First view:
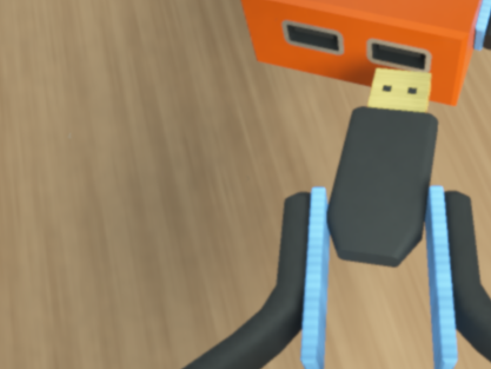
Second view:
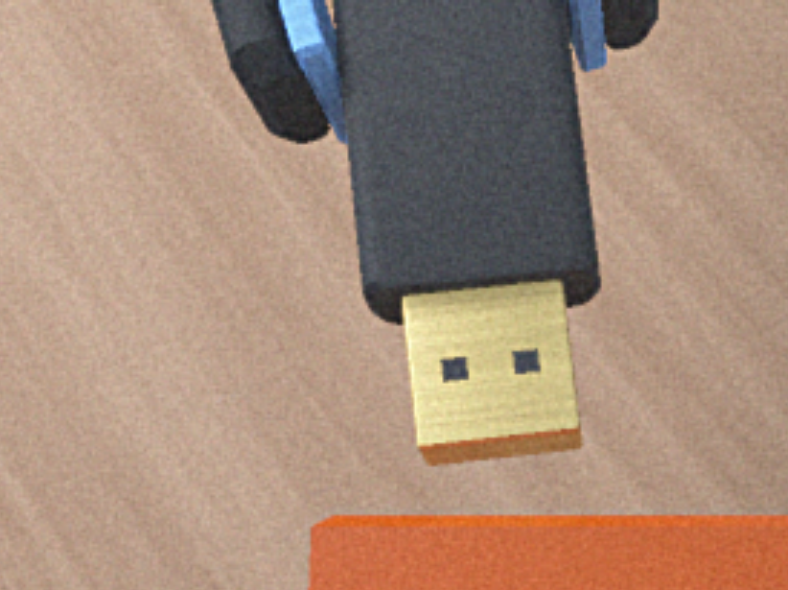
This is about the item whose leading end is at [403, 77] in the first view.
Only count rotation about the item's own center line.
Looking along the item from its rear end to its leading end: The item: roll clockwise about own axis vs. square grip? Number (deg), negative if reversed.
-2.5
